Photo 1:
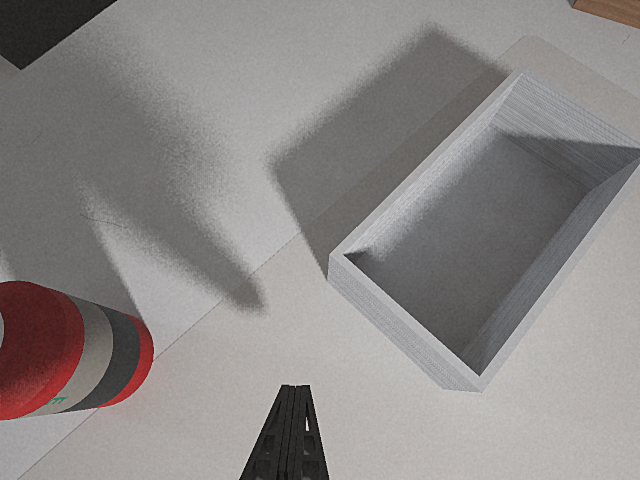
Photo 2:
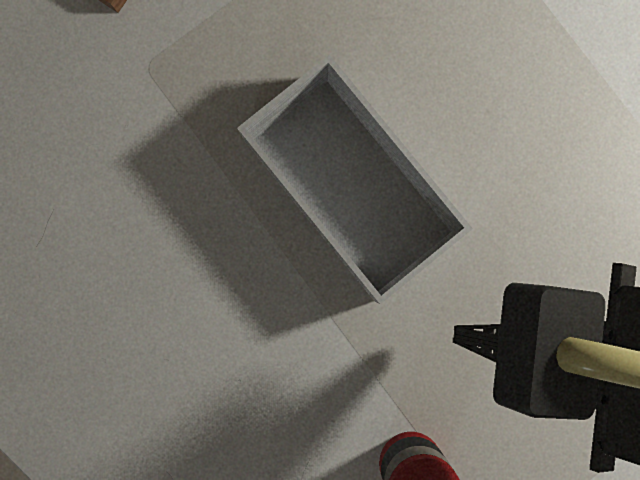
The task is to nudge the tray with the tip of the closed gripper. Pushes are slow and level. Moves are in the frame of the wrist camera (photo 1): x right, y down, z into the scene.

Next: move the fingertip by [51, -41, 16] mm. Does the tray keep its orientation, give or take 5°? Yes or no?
Yes
